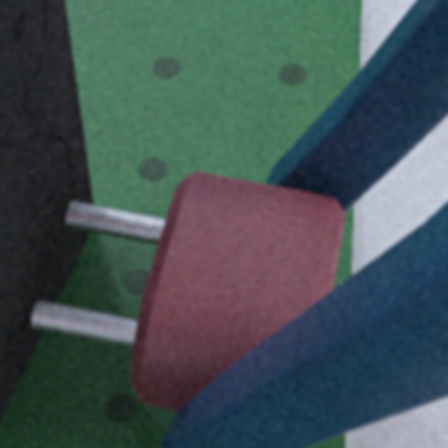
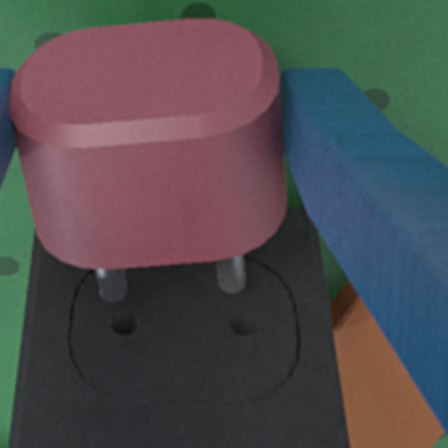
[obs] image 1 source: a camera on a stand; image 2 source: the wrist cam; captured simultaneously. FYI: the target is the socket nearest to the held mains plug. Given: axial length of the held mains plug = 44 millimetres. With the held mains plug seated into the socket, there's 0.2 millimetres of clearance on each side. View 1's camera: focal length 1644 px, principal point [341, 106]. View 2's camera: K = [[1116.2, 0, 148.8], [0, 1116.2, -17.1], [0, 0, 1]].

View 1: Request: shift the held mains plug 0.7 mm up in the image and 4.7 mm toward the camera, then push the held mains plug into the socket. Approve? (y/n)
No. Swing the held mains plug's tail end 4° down in the image and 5° toward the camera, pivoting on its leading end. Then make that move, and guide it straight in.
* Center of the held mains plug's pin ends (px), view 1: [50, 262]
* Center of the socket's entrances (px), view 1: [26, 251]
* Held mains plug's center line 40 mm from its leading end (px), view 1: [298, 311]
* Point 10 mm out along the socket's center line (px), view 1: [86, 267]
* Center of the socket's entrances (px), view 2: [184, 322]
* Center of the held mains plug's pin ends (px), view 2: [173, 289]
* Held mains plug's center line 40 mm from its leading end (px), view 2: [144, 92]
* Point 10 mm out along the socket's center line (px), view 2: [185, 280]
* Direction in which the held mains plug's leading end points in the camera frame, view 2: [0.11, 0.84, 0.54]
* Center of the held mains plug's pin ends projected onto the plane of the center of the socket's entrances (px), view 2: [172, 300]
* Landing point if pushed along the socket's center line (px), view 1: [33, 257]
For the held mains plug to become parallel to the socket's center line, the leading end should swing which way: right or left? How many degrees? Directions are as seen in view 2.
Left, 6°
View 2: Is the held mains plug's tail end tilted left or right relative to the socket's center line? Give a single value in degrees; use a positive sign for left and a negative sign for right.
6
